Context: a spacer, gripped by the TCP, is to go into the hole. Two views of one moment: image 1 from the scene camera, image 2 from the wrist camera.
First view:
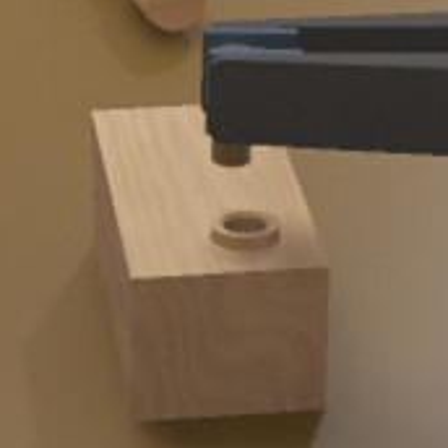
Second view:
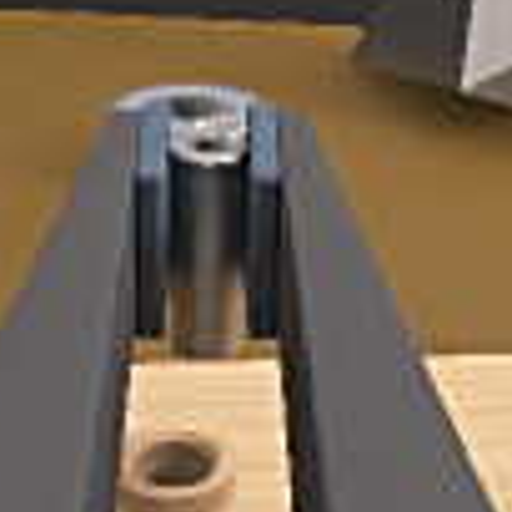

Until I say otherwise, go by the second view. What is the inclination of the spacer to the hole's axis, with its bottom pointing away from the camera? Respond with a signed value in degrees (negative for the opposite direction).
2
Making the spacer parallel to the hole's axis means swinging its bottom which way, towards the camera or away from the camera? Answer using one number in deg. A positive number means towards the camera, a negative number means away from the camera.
2
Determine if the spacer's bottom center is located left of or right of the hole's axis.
Right
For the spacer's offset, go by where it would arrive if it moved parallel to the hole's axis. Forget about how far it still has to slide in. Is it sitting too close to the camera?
No
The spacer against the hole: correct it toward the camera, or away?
toward the camera
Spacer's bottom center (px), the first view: (231, 159)
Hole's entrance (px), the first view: (245, 222)
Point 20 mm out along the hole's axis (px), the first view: (246, 110)
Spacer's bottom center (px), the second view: (206, 342)
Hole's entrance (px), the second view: (172, 457)
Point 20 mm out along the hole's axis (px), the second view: (174, 251)
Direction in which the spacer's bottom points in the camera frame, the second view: [-0.02, 0.95, 0.30]
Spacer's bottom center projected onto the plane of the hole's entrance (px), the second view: (204, 443)
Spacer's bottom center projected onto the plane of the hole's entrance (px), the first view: (230, 215)
